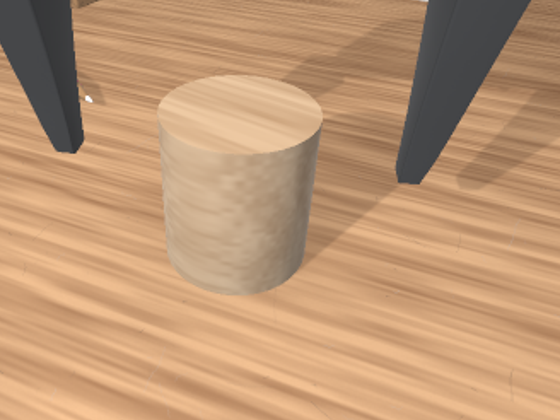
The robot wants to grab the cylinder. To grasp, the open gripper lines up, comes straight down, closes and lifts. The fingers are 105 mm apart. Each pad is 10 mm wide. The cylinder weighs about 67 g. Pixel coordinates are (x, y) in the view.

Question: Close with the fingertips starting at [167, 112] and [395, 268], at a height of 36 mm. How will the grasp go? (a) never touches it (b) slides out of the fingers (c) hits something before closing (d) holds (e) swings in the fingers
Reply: d
